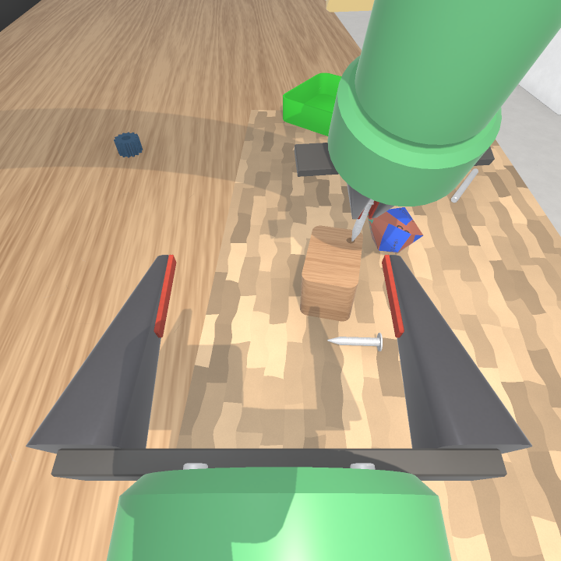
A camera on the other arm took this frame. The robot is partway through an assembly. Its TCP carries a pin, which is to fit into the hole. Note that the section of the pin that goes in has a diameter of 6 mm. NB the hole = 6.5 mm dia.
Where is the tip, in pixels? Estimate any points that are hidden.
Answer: [352, 241]
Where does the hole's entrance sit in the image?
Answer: [350, 240]
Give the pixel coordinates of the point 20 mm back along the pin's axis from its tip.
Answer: [361, 219]
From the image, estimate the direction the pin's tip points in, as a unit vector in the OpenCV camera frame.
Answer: [-0.18, 0.71, 0.68]
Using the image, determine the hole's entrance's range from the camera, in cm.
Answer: 28.5 cm
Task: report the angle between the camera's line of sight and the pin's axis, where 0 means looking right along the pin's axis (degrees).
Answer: 56
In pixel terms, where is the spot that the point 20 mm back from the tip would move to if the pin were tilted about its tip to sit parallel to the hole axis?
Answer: [356, 220]
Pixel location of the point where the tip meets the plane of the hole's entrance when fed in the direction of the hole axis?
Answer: [351, 244]
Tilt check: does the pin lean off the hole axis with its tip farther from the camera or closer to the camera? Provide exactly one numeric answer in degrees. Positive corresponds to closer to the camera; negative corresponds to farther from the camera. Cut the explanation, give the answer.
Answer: 8
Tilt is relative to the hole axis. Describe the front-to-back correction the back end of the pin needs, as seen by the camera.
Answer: Leaning toward the camera
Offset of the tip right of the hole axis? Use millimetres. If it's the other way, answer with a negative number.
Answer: 1.3
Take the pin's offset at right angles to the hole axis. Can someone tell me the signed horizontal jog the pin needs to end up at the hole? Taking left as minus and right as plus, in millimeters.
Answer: -1.3 mm
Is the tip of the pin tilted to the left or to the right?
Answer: The tip is tilted to the left.
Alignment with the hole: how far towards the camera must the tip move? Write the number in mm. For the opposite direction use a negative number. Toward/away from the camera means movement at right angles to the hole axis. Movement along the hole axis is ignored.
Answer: -4.2
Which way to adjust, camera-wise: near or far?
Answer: Far.
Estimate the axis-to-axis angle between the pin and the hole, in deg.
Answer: 12
